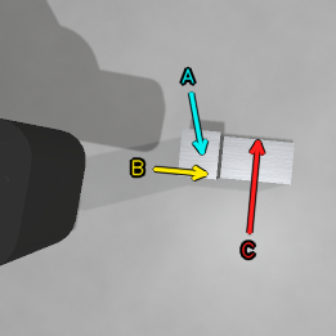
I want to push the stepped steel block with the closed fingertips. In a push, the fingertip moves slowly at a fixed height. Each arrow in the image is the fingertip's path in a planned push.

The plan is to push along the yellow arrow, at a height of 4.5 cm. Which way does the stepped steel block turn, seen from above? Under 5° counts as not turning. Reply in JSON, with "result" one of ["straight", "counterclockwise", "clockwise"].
{"result": "counterclockwise"}
